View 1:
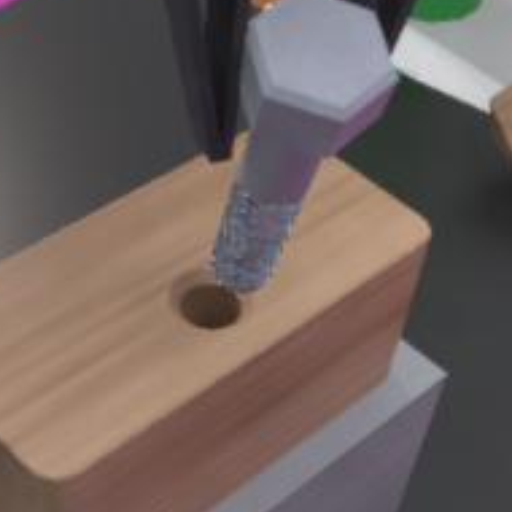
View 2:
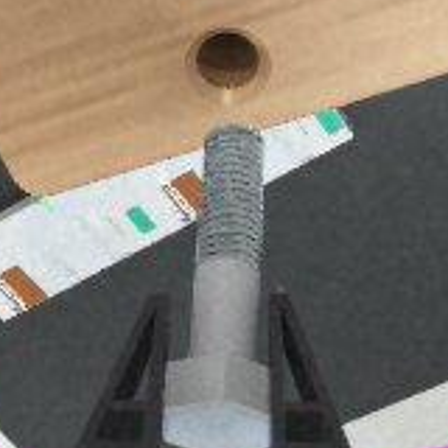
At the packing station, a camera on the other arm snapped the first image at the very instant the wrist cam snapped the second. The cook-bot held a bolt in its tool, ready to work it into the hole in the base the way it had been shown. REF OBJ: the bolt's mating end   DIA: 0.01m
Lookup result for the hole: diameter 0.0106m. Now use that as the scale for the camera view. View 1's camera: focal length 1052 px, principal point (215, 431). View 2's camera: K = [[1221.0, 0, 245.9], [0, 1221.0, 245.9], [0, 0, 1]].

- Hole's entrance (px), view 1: (211, 298)
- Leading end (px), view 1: (240, 265)
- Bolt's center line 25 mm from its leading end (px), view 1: (273, 178)
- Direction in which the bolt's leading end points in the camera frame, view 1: [-0.15, 0.32, 0.94]
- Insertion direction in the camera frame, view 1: [-0.06, 0.61, 0.79]
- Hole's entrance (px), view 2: (227, 66)
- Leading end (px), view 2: (235, 141)
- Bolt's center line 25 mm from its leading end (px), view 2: (227, 272)
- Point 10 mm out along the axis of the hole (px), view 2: (226, 96)
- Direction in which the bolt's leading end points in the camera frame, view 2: [0.04, -0.83, 0.56]
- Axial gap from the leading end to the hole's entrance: 13.0 mm
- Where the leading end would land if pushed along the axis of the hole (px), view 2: (235, 100)
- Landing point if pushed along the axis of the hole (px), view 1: (234, 323)

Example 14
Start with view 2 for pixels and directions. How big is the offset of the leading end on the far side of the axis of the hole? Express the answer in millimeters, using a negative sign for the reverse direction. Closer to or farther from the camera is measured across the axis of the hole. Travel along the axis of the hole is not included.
6.5

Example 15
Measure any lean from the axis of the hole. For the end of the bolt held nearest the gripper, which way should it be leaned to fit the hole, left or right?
right

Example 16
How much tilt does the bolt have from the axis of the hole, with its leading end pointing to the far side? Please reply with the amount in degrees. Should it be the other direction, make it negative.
-19
